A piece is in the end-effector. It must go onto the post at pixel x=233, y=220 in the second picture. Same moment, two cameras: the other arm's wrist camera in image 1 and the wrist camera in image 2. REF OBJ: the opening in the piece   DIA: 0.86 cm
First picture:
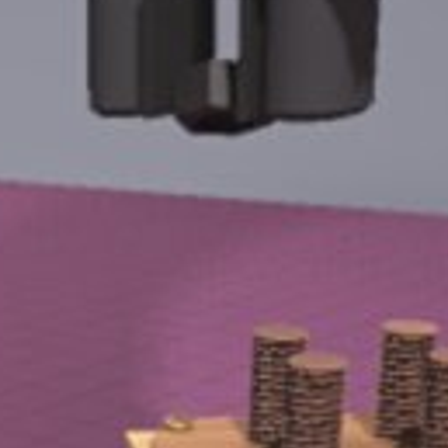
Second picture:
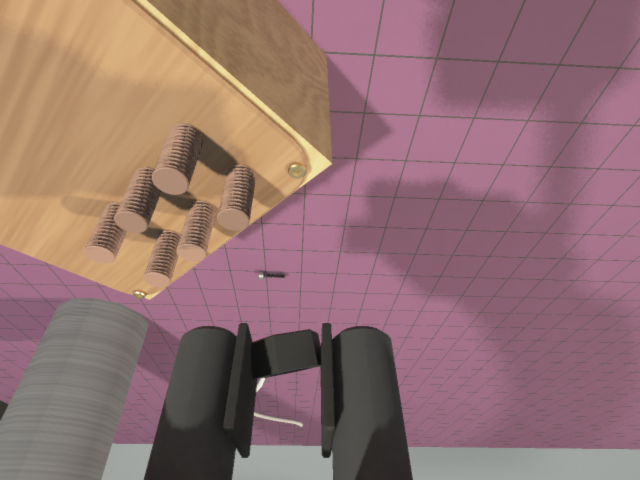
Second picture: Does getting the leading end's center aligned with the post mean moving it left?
Yes
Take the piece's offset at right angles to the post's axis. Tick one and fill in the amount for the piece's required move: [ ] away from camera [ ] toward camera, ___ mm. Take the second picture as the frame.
Toward camera, 2.3 mm
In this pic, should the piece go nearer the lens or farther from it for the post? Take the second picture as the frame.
Nearer
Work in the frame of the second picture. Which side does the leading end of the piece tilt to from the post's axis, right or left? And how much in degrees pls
14° left
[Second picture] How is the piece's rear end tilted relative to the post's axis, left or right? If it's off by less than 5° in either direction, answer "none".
Right
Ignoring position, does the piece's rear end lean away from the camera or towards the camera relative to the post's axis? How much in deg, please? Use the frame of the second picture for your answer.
17° away
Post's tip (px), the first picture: [280, 330]
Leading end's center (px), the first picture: [223, 122]
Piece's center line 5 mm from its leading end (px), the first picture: [224, 88]
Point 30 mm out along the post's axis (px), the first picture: [294, 111]
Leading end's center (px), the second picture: [284, 337]
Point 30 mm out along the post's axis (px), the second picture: [211, 336]
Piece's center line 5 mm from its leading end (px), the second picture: [288, 362]
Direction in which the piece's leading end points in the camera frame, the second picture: [-0.19, -0.92, 0.34]
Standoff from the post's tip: 27.9 mm
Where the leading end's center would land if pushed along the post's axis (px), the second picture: [289, 234]
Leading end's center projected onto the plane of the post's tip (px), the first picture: [215, 313]
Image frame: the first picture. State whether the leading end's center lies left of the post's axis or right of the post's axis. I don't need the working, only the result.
Left
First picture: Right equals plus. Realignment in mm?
9.5 mm
